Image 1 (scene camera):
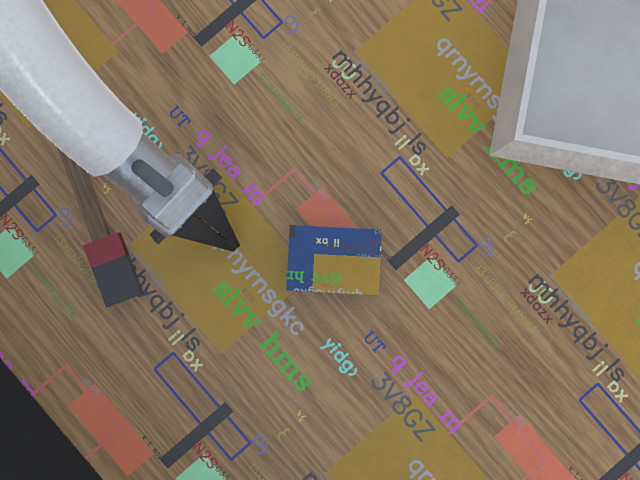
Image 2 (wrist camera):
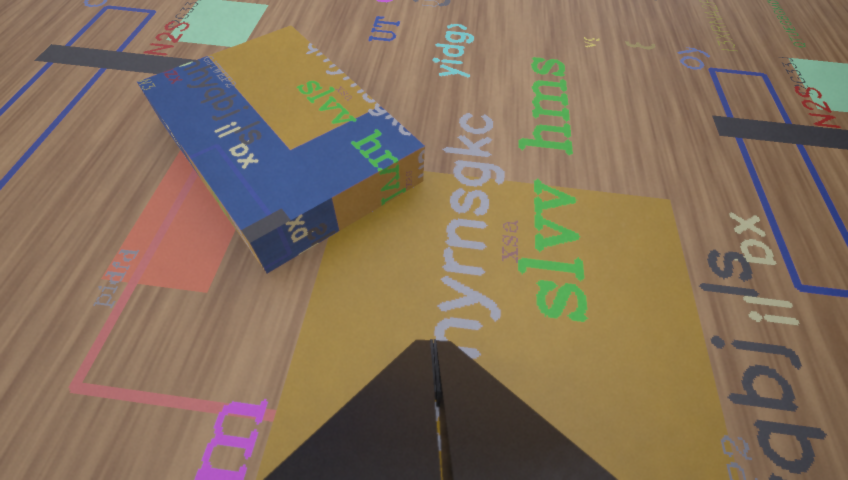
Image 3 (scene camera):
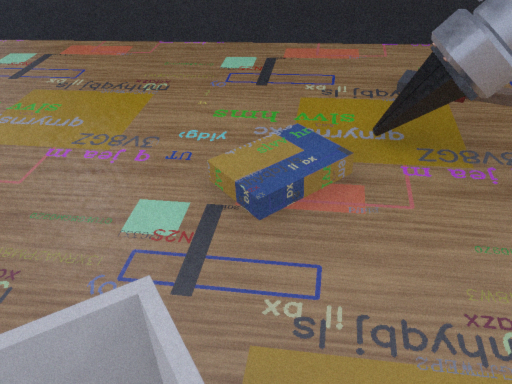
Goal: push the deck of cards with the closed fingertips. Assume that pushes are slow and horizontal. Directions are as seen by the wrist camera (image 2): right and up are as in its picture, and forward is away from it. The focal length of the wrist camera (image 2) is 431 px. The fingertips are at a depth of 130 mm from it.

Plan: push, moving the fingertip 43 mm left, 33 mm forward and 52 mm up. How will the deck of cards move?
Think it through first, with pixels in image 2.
The push goes from (432, 345) to (316, 186).
In image 2, it goes mostly up.
The center of mass is at (280, 131). Projected to the push's height, it's at (282, 137).
The push's line passes through the center of mass.
Pushing up, through the center of mass, slides it with almost no turn.
Answer: It slides along with almost no turn.
